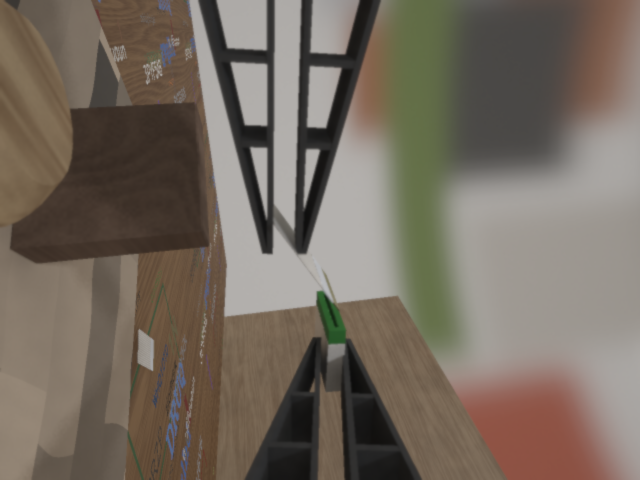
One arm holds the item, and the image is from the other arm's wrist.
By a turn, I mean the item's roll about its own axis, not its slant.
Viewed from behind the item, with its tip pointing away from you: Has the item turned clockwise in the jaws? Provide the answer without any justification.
No

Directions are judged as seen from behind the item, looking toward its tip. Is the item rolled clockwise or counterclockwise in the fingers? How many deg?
Counterclockwise, 8 degrees

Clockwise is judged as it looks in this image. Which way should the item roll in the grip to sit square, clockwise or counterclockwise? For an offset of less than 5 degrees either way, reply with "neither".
Clockwise

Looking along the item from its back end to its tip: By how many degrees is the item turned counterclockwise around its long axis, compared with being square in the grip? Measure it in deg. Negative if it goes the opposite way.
+8
